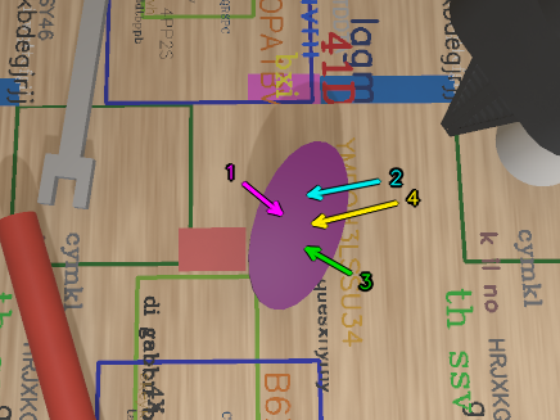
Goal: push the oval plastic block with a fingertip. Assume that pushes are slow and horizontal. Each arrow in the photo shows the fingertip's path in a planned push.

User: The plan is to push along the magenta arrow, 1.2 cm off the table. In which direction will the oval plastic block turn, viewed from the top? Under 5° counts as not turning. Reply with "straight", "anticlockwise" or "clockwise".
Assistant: straight
